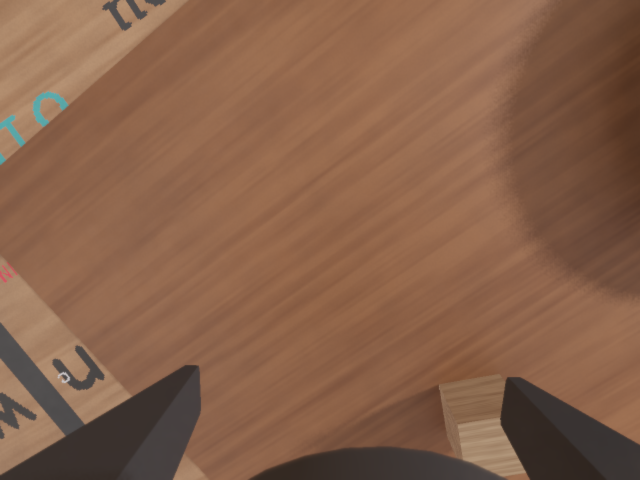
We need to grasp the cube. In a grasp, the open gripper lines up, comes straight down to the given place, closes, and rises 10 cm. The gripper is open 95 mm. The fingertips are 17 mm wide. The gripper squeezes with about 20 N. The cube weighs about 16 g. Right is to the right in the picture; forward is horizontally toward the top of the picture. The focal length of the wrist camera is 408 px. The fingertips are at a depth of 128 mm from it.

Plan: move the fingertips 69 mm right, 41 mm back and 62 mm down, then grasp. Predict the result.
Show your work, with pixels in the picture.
Open fingertips: (387, 391) and (586, 398)
Their height above the table: 8 mm
Way in: clear.
The fingers overlap it by 22 mm from their tips.
Width at the pads: 32 mm
Once gripped, the pads press on it about 5° from head-on.
Weight: about 16 g
Center of mass: (483, 425), 12 mm horizontally from the middle of where it's gripped
The pads can hold that.
Answer: It's held firmly, and lifts cleanly.

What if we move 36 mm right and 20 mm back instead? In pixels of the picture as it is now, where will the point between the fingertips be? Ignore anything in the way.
(460, 448)

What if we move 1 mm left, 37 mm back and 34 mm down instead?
(342, 424)
